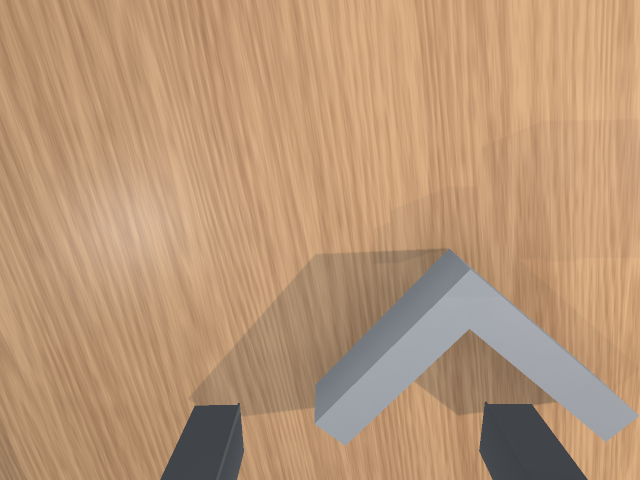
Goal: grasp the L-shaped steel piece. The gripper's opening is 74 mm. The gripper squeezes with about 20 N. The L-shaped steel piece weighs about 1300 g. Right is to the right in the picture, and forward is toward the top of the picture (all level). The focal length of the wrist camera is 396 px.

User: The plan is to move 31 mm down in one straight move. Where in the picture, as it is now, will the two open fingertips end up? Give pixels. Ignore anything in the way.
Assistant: (258, 368) and (450, 367)

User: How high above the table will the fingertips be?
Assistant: 77 mm

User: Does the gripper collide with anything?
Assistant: No
